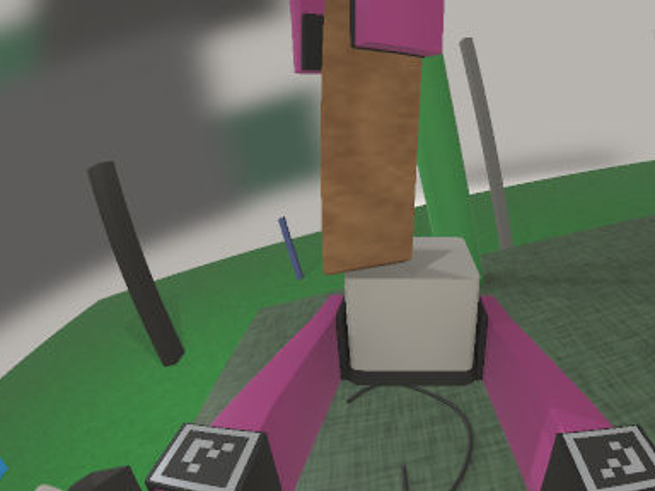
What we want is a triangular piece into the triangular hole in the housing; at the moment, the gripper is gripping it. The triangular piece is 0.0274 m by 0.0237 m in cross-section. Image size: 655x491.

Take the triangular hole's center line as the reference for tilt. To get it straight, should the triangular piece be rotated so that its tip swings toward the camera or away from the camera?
Toward the camera
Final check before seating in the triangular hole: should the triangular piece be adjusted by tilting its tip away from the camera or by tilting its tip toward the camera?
It should be adjusted by tilting its tip 3° toward the camera.
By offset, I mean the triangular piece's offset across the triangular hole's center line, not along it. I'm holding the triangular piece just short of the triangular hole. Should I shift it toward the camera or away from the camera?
I should shift it away from the camera.
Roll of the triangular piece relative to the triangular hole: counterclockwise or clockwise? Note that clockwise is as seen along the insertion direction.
clockwise
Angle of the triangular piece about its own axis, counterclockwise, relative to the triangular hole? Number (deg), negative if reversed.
-30
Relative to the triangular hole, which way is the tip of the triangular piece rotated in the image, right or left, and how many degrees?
Left, 2 degrees
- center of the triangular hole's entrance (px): [412, 254]
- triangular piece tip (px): [358, 260]
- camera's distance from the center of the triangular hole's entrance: 12.7 cm
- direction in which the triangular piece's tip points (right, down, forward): [-0.05, 0.91, 0.42]
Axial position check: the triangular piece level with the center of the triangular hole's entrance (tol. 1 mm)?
yes
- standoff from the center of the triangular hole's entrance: 0.8 mm
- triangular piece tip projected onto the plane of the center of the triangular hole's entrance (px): [358, 263]
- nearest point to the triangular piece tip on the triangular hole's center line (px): [412, 252]
